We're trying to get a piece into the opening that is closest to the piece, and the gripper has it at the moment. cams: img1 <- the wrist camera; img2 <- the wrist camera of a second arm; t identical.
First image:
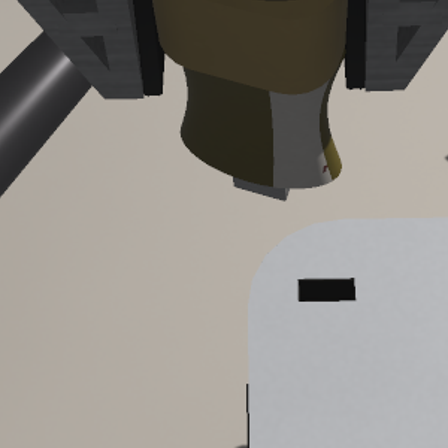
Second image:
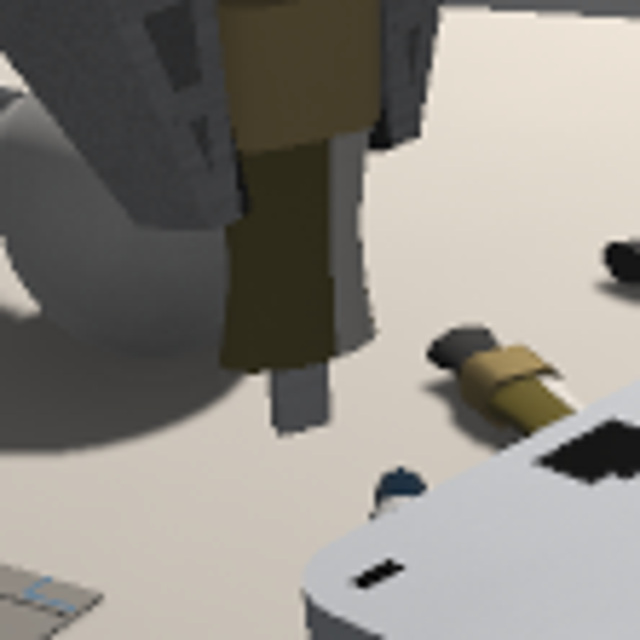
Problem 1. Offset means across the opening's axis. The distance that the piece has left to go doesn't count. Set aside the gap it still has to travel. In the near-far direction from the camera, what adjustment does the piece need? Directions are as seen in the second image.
Move it farther from the camera.
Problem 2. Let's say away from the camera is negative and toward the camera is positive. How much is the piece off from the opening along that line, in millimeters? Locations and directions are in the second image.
+3 mm
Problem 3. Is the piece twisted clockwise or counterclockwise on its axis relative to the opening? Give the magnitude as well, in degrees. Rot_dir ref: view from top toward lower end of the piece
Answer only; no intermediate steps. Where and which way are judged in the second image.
clockwise, 19°
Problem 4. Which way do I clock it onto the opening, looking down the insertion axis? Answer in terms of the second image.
Counterclockwise
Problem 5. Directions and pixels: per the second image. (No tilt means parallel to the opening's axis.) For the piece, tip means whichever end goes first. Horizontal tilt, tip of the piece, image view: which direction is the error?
Left
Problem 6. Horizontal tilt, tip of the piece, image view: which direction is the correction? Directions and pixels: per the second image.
Right
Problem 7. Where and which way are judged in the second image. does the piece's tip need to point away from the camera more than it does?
no
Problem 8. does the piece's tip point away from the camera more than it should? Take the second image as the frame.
yes
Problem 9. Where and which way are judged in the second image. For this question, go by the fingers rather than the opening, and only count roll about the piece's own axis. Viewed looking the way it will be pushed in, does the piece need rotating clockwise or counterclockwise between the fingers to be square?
counterclockwise
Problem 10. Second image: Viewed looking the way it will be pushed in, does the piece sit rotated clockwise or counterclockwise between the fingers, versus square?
clockwise
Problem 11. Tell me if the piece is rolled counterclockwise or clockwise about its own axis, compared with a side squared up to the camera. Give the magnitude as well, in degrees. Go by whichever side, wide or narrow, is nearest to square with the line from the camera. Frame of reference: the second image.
Can't tell exactly from this view: probably between 4° counterclockwise and 52° counterclockwise. A closer look or another angle would help.
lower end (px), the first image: [263, 185]
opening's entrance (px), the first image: [326, 289]
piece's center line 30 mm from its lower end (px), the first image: [251, 31]
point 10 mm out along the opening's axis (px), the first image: [329, 243]
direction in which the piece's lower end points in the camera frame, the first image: [0.04, 0.51, 0.86]
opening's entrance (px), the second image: [377, 574]
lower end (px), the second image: [300, 425]
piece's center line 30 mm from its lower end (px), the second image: [290, 116]
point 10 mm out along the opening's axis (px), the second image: [370, 485]
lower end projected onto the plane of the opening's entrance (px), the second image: [317, 594]
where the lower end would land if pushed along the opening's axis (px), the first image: [263, 275]
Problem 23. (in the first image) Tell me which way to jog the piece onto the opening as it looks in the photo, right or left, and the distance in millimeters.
Right, 7 millimeters
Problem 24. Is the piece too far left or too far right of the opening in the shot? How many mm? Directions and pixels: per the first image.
Left, 7 mm
